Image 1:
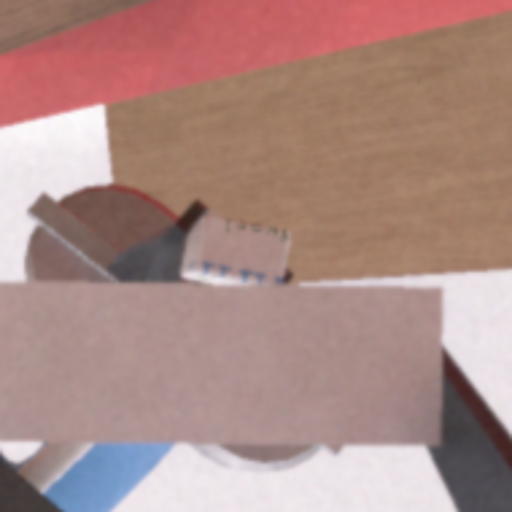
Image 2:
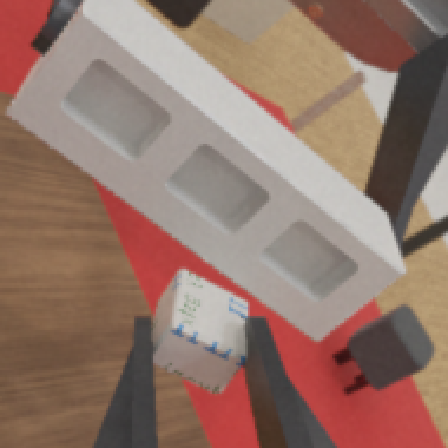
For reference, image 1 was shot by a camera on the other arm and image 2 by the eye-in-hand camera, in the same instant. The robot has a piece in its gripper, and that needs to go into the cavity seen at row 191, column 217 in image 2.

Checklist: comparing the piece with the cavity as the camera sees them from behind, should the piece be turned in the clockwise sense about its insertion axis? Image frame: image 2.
Yes

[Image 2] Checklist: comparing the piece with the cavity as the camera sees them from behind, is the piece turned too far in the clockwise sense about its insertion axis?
No

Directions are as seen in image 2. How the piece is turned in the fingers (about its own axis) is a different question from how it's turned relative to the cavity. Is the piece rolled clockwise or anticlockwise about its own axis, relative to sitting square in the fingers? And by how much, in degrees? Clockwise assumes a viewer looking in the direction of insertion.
27° clockwise

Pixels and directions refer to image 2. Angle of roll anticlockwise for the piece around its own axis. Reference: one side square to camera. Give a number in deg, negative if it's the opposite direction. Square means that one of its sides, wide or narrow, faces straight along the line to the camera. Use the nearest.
-25

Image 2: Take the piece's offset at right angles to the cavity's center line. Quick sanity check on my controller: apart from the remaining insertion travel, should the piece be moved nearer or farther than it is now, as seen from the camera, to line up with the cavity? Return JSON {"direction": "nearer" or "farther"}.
{"direction": "nearer"}
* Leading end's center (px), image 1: [244, 251]
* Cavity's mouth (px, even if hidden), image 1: [166, 364]
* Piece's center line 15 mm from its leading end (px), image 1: [230, 255]
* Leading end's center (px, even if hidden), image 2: [202, 303]
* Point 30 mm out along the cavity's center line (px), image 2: [215, 264]
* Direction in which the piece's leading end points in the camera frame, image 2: [0.12, -0.57, 0.81]
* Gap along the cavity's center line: 2.2 mm
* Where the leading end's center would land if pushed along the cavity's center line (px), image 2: [202, 297]
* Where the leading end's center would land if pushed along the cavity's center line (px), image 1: [246, 250]

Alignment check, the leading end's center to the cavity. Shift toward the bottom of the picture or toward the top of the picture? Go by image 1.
Down

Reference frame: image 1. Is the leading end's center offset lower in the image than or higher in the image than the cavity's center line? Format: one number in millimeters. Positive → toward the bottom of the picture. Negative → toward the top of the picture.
-24.4
